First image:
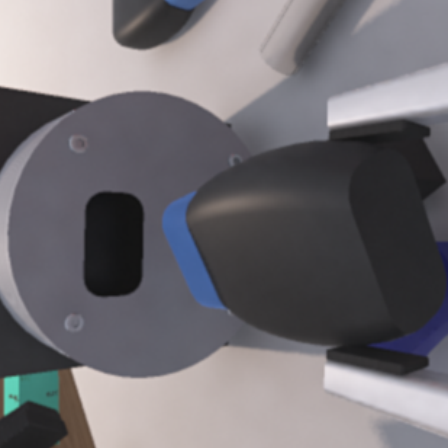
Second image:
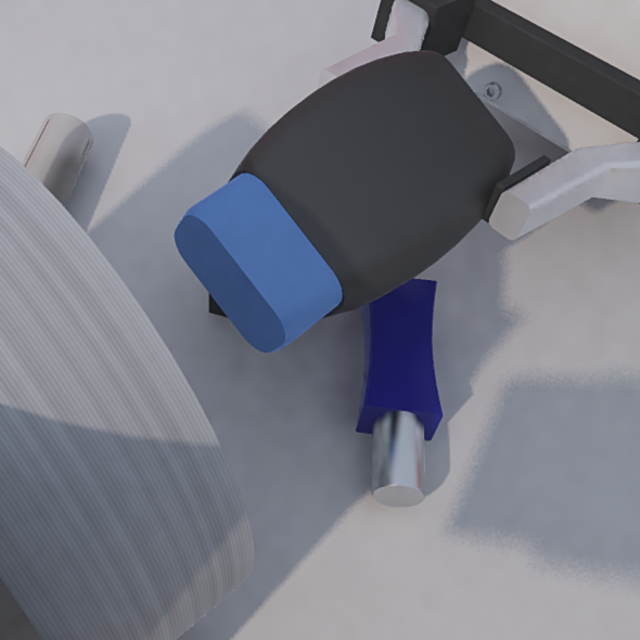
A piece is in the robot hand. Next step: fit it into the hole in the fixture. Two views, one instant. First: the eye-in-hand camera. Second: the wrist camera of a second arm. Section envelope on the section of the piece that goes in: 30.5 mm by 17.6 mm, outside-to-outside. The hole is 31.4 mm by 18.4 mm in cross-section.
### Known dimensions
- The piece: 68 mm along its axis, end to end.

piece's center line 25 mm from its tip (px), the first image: [256, 246]
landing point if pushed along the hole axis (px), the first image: [153, 246]
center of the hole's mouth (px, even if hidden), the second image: [80, 328]
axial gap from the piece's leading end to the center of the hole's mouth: 30 mm
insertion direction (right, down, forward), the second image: [-0.77, 0.52, -0.38]
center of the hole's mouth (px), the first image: [114, 244]
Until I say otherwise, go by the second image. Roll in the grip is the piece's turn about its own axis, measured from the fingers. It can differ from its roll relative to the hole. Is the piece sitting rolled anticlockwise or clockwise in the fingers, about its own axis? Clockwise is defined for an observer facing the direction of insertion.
anticlockwise
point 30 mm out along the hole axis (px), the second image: [226, 237]
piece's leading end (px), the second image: [227, 285]
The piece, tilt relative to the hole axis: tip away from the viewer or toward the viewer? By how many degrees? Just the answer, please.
toward, 1.2 deg
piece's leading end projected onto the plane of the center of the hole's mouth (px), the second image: [93, 374]
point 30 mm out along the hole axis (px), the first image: [160, 246]
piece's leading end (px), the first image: [202, 249]
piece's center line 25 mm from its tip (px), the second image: [320, 218]
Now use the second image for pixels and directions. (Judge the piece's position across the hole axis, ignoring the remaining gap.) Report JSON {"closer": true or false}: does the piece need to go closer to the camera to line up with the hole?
{"closer": true}
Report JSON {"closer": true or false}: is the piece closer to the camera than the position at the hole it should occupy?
{"closer": false}
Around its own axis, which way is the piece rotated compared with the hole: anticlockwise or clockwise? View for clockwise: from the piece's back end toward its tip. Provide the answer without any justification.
anticlockwise
